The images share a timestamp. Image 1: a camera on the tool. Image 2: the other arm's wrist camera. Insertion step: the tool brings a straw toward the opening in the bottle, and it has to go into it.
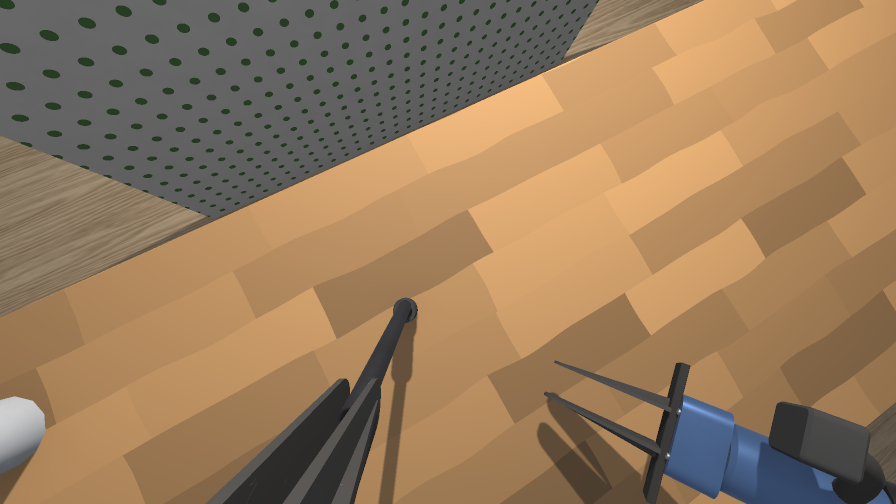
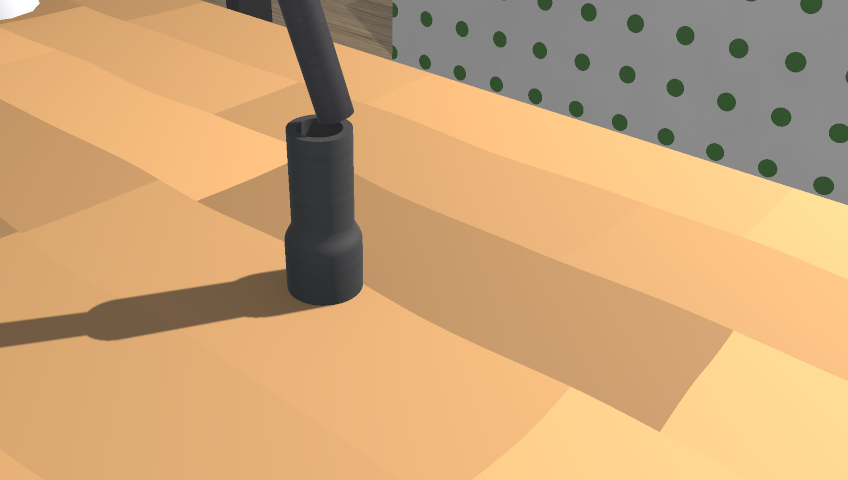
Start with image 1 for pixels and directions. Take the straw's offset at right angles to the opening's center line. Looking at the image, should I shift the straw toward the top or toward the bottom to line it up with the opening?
Shift it toward the bottom of the image.
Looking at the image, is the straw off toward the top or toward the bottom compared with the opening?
It's off toward the top of the image.
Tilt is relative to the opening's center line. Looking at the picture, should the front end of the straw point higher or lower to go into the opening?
lower
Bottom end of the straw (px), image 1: (404, 306)
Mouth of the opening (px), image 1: (404, 311)
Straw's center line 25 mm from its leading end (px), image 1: (400, 315)
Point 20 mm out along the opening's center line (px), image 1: (403, 312)
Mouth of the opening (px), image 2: (319, 127)
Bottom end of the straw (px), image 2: (336, 115)
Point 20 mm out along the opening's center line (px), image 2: (316, 61)
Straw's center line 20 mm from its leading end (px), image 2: (315, 51)
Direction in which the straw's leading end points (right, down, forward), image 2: [0.24, 0.82, 0.52]
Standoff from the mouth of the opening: 3.3 mm
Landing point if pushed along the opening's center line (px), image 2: (336, 126)
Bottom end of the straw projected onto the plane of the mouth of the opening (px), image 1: (405, 306)
